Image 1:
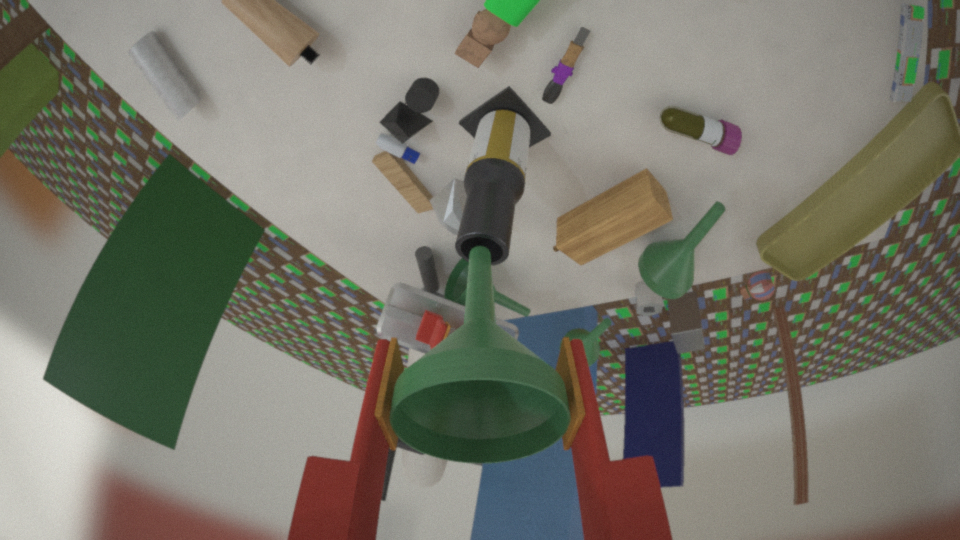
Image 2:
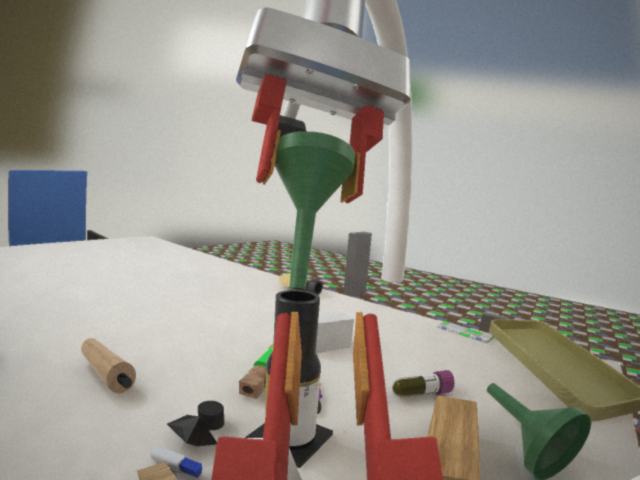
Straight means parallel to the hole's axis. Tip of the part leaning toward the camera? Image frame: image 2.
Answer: Yes
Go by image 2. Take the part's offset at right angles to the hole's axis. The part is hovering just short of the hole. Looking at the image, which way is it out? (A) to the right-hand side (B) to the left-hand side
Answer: B
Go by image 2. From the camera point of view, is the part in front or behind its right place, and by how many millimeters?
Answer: Behind, 2.2 mm
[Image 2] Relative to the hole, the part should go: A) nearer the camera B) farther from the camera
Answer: A
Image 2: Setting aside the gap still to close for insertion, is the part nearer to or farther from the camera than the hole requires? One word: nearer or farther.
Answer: farther
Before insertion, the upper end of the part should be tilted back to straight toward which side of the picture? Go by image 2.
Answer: Left
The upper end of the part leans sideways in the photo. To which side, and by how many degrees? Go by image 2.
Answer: Right, 3°
